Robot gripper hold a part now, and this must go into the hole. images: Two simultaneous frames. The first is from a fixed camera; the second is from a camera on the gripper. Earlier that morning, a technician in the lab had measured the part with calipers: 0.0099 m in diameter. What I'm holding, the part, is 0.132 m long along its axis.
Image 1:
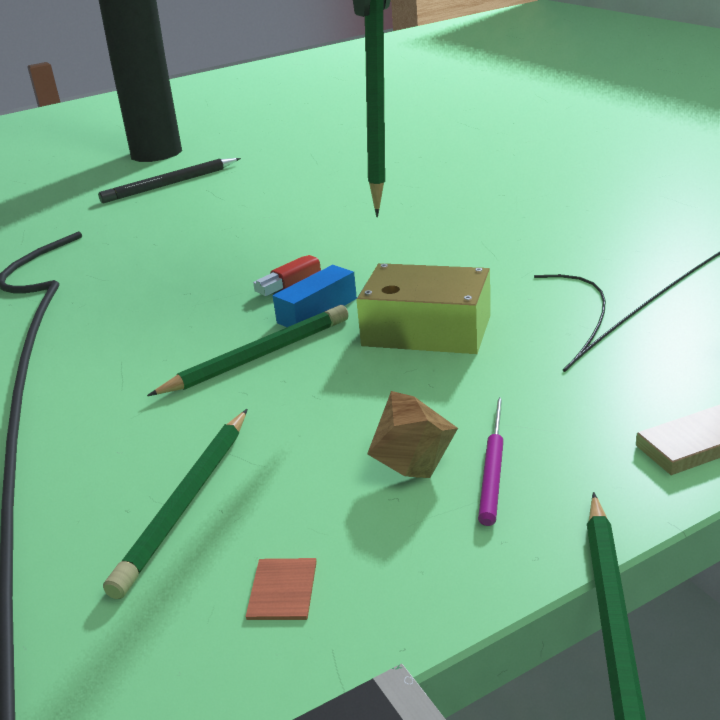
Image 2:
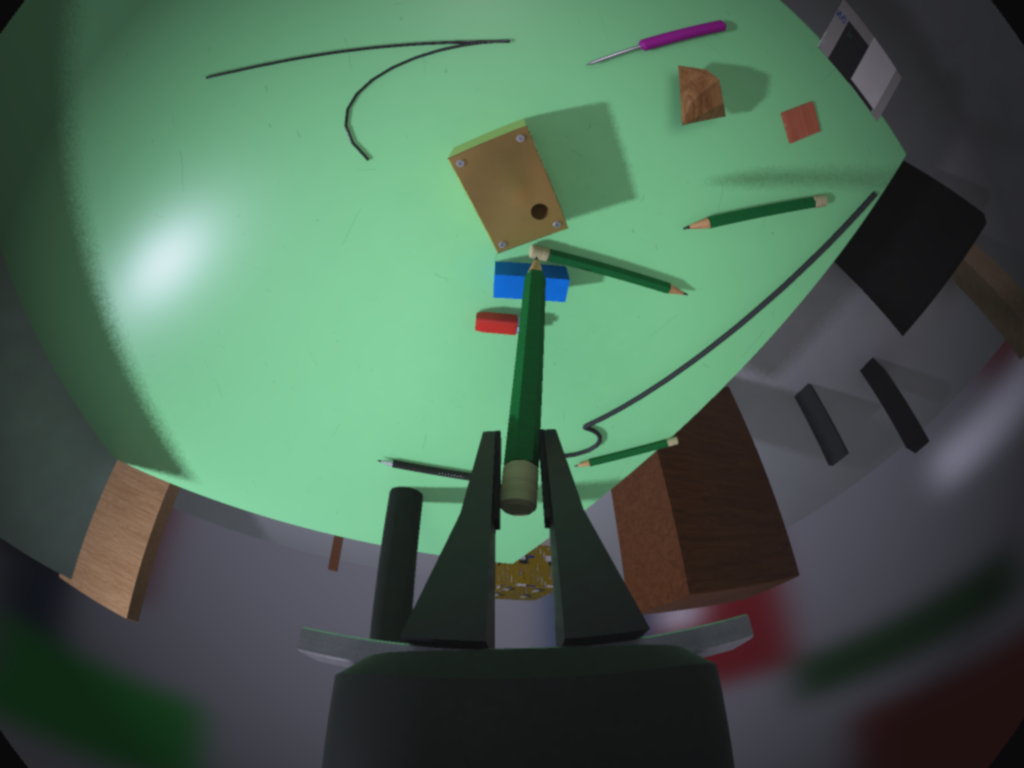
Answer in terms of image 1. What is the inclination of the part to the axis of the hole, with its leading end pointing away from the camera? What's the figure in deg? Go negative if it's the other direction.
-4.4

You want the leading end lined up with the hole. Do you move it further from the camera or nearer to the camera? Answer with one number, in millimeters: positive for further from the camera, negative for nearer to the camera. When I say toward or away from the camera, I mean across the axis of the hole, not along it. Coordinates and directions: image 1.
-9.2

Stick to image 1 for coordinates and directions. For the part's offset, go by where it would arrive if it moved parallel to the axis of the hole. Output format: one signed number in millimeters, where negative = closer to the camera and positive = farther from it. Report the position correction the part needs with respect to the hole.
-9.2

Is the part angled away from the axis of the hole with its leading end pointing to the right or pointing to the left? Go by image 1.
left

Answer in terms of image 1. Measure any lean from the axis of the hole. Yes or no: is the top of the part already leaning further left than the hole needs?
no
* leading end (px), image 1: [377, 217]
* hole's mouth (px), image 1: [390, 289]
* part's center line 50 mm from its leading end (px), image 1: [375, 125]
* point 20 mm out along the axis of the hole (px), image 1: [388, 257]
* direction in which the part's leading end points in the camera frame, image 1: [0.02, 0.89, 0.45]
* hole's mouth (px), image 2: [539, 211]
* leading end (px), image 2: [536, 257]
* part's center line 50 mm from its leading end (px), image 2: [532, 316]
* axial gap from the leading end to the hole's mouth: 40.6 mm
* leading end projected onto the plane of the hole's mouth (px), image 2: [531, 225]
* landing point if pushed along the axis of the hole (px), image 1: [382, 283]
